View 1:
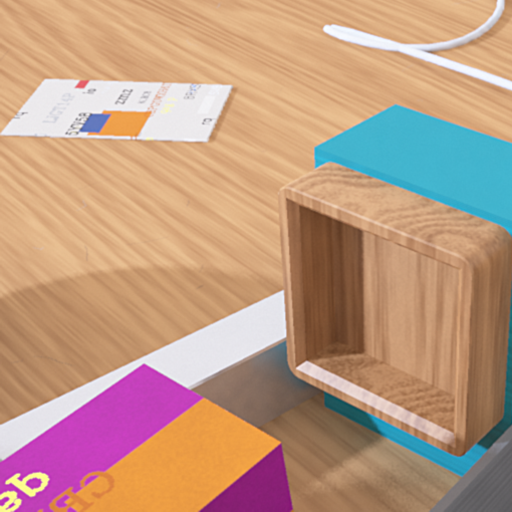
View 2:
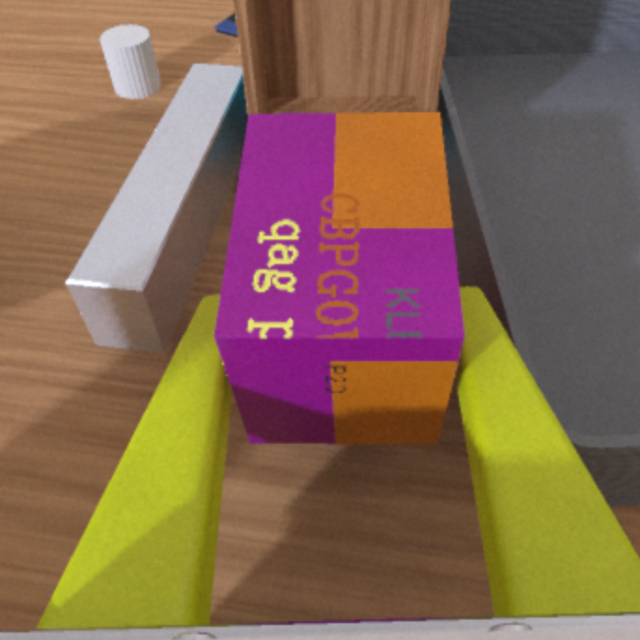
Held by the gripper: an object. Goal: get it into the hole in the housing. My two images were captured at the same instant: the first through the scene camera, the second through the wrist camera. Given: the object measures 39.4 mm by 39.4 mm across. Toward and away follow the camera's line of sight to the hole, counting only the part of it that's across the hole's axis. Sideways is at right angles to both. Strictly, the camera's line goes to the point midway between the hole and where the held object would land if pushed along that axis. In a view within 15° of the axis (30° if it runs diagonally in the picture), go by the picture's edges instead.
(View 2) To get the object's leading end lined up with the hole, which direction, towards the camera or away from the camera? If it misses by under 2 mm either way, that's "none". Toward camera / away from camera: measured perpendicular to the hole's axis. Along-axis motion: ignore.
Towards
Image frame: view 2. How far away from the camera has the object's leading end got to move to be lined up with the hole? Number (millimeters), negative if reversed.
-10.8
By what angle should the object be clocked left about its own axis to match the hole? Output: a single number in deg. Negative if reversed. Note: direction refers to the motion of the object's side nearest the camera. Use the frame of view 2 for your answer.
-1
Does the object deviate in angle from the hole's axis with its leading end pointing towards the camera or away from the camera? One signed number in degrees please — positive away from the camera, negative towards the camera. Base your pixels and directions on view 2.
-5
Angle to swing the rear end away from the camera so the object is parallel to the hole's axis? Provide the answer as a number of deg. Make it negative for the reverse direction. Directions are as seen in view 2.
-5
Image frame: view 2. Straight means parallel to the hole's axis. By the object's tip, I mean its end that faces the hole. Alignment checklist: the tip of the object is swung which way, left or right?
right
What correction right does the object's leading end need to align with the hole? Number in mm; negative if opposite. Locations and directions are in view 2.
+1.0
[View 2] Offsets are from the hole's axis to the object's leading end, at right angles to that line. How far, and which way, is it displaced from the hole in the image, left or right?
1.0 mm left
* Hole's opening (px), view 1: (371, 323)
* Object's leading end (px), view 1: (225, 471)
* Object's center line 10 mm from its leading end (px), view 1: (188, 502)
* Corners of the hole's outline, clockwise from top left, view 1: (293, 207), (453, 273), (448, 437), (301, 365)
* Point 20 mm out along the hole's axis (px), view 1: (312, 366)
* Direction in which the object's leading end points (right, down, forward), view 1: [0.59, -0.46, 0.66]
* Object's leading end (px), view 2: (345, 186)
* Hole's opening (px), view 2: (342, 43)
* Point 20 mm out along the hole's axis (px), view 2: (344, 82)
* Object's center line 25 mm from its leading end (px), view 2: (343, 268)
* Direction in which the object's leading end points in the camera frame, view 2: [0.02, -0.83, 0.55]
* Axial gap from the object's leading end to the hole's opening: 46.7 mm
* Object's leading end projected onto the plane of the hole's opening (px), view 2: (341, 82)
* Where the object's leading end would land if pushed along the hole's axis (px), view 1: (370, 360)
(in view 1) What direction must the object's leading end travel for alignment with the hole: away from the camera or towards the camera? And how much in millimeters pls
8.5 mm towards
